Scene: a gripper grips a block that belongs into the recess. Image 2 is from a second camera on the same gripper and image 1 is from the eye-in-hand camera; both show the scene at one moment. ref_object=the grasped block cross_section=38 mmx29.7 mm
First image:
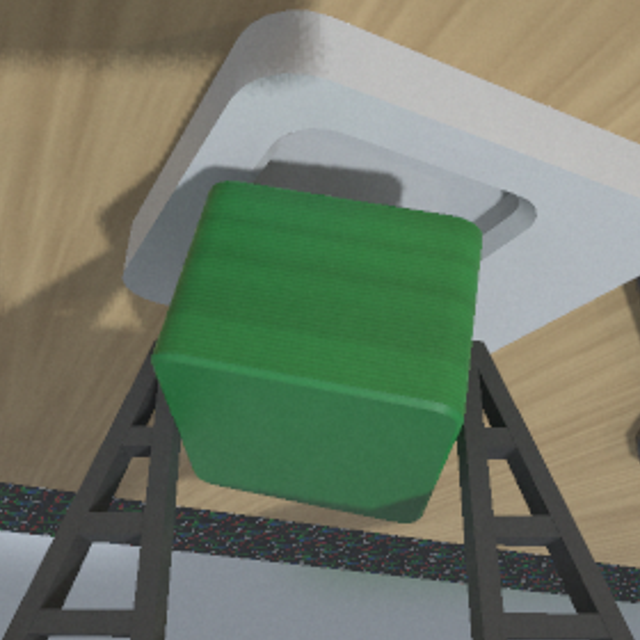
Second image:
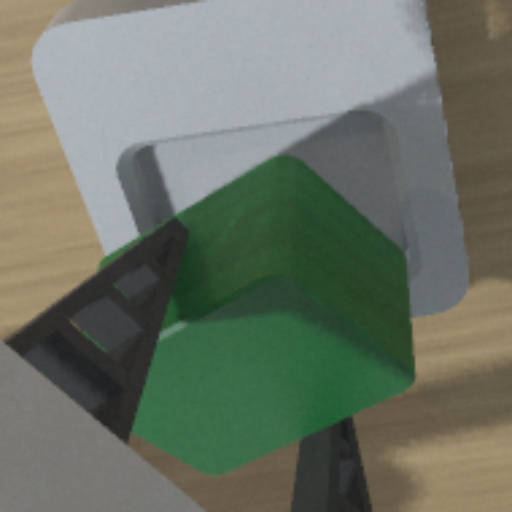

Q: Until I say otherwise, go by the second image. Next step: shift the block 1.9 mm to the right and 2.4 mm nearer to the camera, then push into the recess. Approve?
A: Not yet. Tilt the block's rear end 4.1 degrees to the left and 8.9 degrees nearer to the camera, pivoting on its leading end. Turn it 26.9 degrees clockwise, as seen from its rear end. Then make that move, and guide it straight in.
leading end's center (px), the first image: (339, 289)
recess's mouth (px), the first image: (342, 250)
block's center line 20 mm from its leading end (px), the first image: (306, 440)
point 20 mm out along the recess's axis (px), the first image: (338, 394)
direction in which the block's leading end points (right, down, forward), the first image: [0.20, -0.83, 0.53]
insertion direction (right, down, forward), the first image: [0.04, -0.88, 0.48]
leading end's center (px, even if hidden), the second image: (254, 260)
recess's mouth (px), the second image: (273, 219)
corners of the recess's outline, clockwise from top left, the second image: (122, 155), (381, 117), (413, 278), (178, 309)
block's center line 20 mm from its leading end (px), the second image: (243, 377)
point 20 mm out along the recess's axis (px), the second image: (258, 309)
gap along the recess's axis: 7.4 mm
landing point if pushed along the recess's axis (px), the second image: (259, 229)
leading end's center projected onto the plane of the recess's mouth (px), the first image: (341, 238)
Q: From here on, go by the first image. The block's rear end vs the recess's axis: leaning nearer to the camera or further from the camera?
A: nearer
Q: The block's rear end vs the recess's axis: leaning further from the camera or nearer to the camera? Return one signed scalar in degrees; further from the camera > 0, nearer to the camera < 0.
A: -4.0
